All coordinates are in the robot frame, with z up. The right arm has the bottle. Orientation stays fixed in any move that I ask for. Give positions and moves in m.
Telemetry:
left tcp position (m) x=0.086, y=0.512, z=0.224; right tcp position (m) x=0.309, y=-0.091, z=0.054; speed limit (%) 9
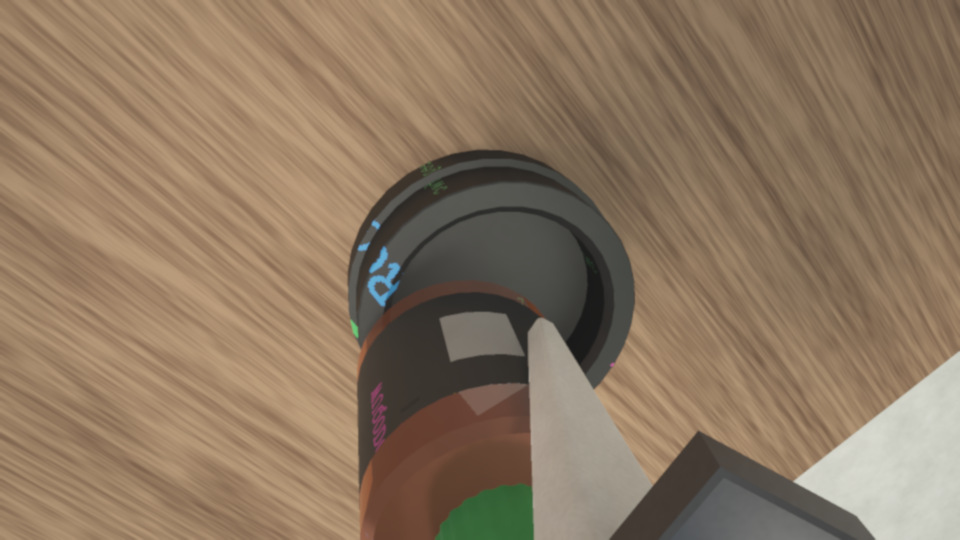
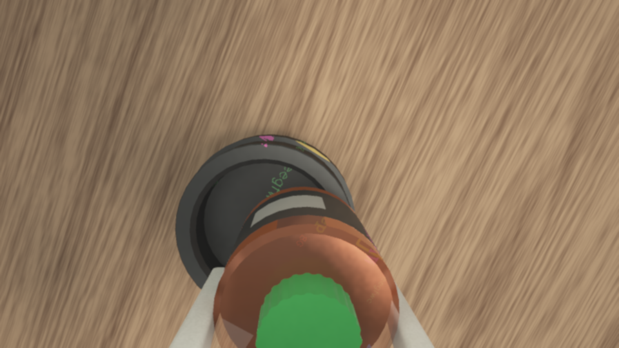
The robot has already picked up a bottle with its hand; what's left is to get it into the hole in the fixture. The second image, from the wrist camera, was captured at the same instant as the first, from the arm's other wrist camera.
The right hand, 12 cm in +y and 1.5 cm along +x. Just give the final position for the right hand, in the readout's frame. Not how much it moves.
x=0.324, y=0.029, z=0.054
